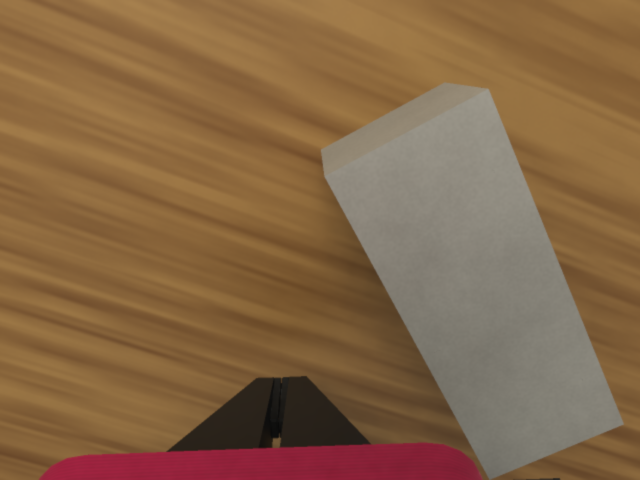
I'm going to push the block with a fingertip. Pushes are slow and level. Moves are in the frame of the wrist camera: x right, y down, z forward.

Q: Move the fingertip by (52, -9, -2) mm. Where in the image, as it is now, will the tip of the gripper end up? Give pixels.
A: (478, 354)

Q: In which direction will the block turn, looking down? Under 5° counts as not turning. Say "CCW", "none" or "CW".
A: CCW
